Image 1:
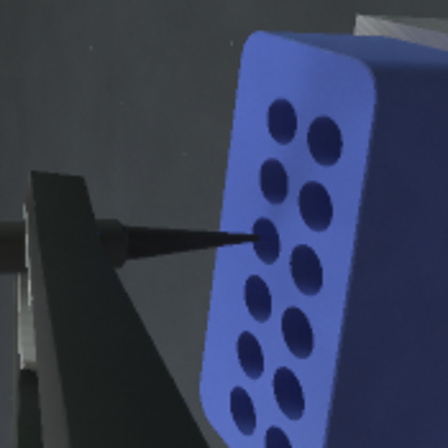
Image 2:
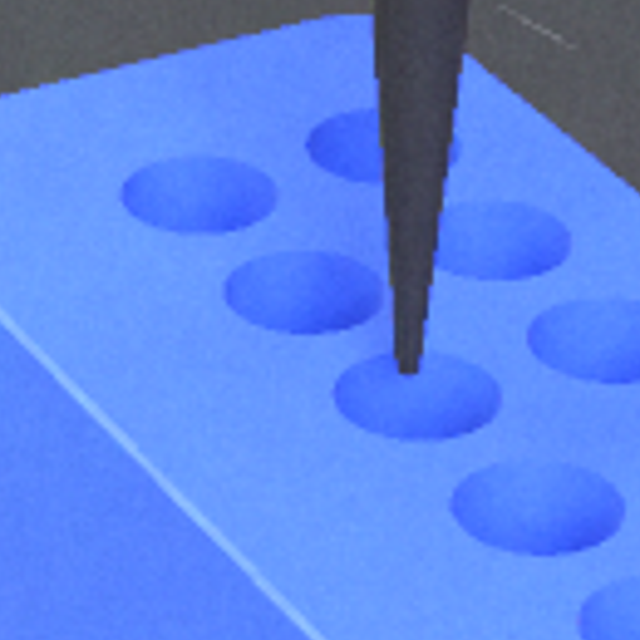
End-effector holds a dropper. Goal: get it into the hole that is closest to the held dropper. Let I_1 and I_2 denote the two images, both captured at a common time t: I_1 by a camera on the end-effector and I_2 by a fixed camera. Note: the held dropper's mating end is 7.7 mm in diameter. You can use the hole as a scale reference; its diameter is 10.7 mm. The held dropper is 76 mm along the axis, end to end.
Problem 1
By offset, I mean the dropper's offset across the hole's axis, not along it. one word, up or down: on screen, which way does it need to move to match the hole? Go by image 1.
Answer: down

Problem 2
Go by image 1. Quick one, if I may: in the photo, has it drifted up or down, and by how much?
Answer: Up, 0.7 mm

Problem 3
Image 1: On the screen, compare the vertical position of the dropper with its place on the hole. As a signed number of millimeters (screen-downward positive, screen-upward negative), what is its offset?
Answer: -0.7 mm
